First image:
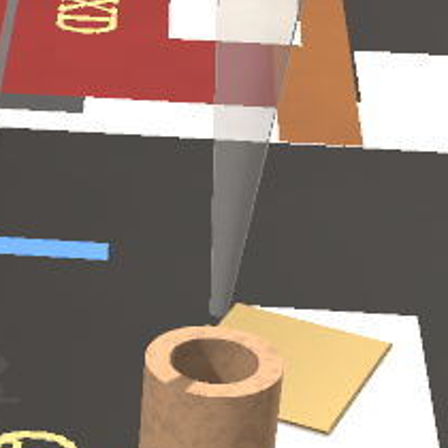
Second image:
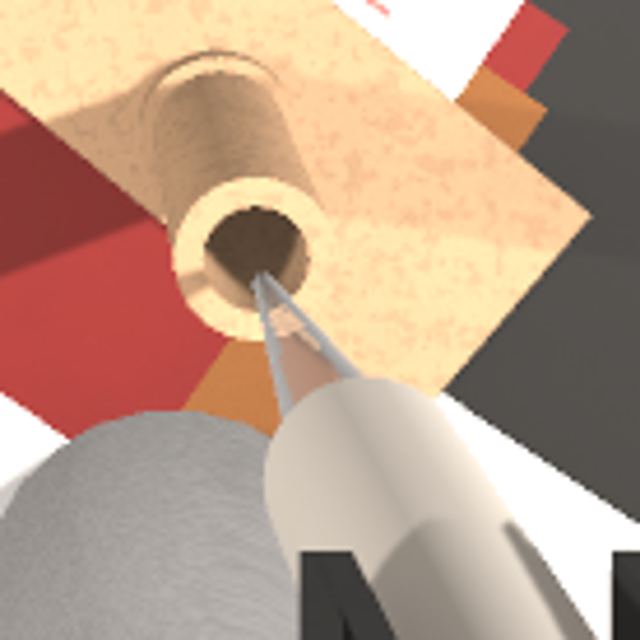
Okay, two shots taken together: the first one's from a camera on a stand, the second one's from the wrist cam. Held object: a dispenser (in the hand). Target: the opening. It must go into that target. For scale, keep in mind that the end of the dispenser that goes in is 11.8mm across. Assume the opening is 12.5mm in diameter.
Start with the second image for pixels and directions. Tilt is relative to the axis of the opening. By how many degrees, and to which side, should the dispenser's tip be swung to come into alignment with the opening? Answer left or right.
4 degrees, right
